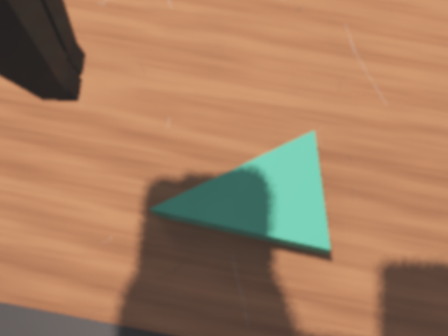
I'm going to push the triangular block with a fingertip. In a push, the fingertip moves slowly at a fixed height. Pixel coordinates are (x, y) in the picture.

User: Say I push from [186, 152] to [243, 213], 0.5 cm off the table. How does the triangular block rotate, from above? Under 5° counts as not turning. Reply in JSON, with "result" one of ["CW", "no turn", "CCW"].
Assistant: {"result": "CCW"}
